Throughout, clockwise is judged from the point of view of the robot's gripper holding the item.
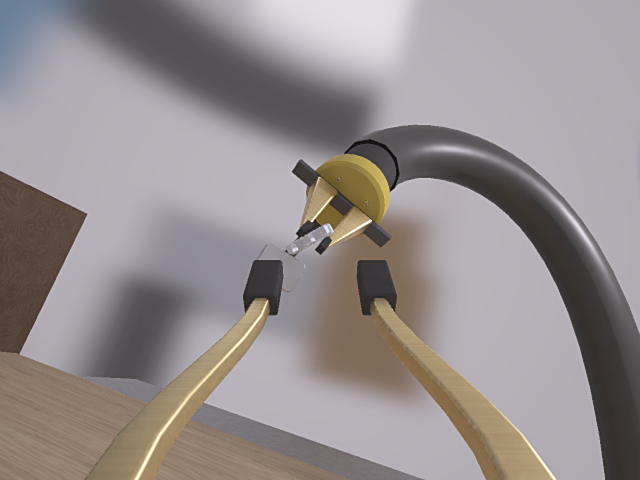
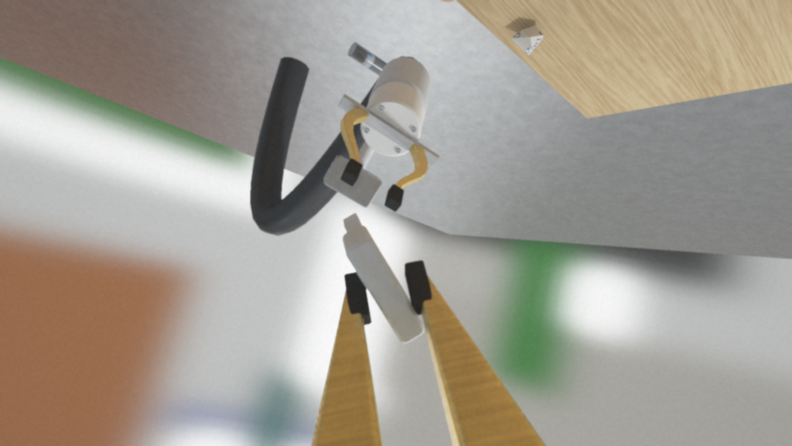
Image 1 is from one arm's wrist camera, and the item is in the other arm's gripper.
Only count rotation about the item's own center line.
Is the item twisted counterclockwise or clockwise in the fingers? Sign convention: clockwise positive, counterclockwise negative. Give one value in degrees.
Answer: -21
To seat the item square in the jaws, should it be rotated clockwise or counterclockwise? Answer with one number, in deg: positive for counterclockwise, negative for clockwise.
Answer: -21
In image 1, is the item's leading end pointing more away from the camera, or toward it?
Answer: Toward
